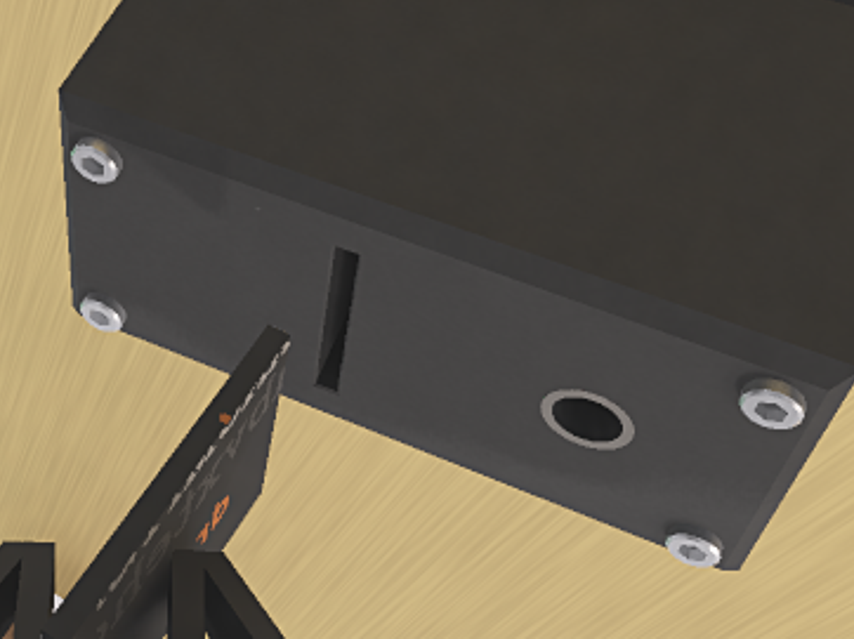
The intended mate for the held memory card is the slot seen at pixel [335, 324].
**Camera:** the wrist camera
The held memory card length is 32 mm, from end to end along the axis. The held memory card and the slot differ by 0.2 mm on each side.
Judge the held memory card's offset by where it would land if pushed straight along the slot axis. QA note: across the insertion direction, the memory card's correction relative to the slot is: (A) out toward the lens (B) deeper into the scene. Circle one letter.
B

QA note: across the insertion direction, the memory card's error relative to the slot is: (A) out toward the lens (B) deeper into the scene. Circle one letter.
A

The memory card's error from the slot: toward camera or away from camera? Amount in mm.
Toward camera, 13 mm.

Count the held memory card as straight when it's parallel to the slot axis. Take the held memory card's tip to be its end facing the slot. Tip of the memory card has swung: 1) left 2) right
2

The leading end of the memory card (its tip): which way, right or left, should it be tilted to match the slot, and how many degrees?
Left, 8°

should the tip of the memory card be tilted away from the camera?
no
